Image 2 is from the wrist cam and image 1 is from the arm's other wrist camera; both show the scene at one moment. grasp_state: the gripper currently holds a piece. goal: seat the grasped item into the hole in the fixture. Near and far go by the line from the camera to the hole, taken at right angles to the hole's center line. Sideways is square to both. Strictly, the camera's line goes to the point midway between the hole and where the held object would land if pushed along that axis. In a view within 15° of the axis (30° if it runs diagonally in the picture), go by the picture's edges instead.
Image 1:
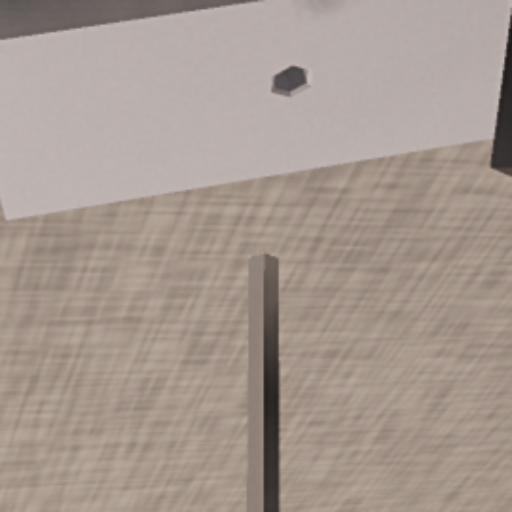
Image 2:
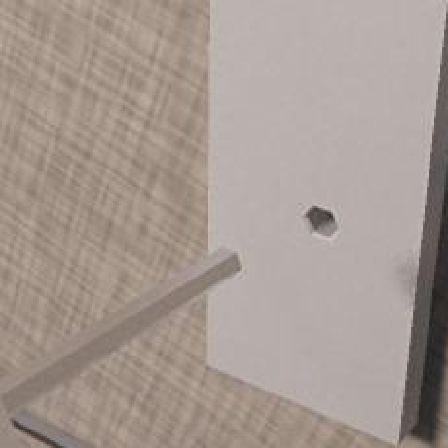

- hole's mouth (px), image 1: (291, 81)
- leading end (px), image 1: (263, 261)
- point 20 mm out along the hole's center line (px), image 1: (332, 220)
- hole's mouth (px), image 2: (321, 223)
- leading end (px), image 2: (228, 261)
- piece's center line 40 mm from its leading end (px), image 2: (22, 387)
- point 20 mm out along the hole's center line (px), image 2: (242, 302)
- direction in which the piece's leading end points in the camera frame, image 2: [0.63, -0.29, 0.72]
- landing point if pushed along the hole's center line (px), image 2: (326, 168)
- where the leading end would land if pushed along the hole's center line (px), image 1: (218, 92)

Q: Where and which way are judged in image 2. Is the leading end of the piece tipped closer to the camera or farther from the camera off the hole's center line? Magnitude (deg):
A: farther, 11 deg

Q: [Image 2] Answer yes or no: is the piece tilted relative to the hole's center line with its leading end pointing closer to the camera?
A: no

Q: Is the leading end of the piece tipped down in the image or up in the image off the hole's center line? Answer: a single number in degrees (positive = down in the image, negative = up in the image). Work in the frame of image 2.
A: 7

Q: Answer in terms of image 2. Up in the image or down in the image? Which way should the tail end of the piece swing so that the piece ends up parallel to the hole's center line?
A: down

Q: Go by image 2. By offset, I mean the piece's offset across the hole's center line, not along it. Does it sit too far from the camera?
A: No.

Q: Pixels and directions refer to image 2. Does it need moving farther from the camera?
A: Yes.
